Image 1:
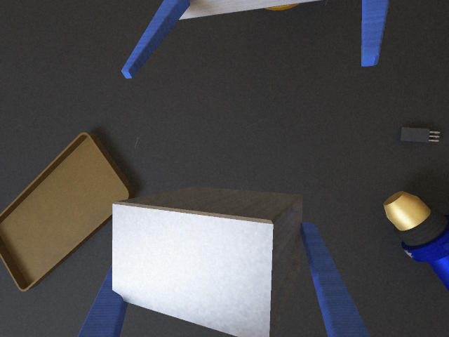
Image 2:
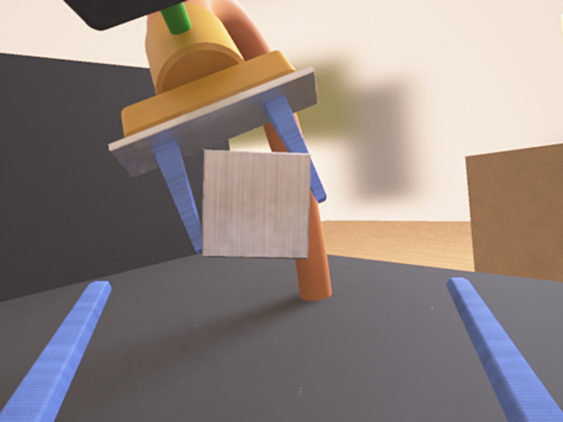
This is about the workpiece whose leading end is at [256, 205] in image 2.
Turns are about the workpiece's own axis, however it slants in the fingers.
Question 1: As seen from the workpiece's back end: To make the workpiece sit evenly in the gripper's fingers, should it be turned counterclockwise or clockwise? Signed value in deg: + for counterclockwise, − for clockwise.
-24

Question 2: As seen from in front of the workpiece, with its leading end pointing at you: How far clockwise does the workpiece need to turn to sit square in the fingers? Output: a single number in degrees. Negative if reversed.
-24

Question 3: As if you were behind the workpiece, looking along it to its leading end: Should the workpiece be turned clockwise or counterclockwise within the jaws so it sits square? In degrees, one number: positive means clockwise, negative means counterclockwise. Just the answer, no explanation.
24
